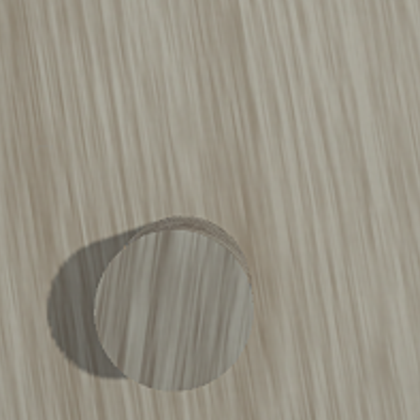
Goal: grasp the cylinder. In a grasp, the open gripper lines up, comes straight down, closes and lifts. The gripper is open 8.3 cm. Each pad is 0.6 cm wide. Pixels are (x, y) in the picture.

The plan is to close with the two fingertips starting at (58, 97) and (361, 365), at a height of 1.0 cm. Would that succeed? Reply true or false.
false
